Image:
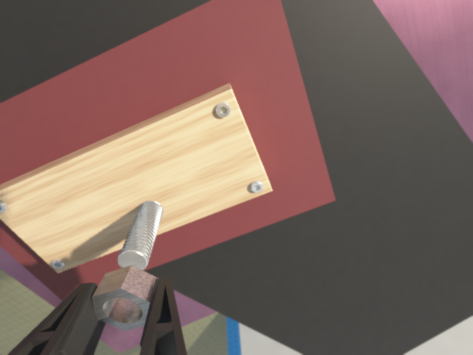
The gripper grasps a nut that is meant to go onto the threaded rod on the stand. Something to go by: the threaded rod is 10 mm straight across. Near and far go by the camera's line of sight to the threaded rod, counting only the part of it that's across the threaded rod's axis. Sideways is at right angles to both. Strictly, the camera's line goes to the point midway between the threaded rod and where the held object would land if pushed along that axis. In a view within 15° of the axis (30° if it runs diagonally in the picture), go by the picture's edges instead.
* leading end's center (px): (133,286)
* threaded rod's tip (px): (132,262)
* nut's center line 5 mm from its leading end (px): (127,300)
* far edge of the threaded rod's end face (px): (128,272)
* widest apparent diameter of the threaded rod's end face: 30 px
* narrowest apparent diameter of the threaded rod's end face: 21 px
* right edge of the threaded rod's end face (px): (146,265)
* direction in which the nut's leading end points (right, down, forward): [0.02, -0.46, 0.89]
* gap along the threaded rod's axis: 8 mm
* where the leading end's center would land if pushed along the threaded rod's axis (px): (139,267)
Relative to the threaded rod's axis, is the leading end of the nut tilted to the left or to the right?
right
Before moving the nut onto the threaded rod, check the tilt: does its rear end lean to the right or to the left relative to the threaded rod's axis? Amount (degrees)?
4.7° left
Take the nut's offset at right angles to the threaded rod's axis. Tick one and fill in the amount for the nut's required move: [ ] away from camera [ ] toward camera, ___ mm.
Toward camera, 1 mm
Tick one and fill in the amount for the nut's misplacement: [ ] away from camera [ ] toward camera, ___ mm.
Away from camera, 1 mm
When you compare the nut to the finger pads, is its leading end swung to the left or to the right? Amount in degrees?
5.0° right
